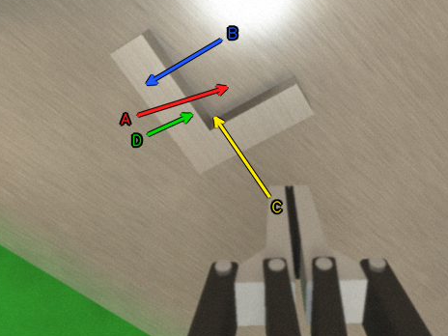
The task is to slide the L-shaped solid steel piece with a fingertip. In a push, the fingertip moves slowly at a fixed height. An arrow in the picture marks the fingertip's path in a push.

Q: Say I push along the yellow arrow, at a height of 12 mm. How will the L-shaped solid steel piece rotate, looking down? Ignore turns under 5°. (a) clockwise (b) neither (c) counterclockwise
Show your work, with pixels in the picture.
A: The push goes from (269, 196) to (215, 118).
In the picture, it goes mostly up.
The center of mass is at (210, 109).
The push's line passes through the center of mass.
Pushing up, through the center of mass, slides it with almost no turn.
Answer: b
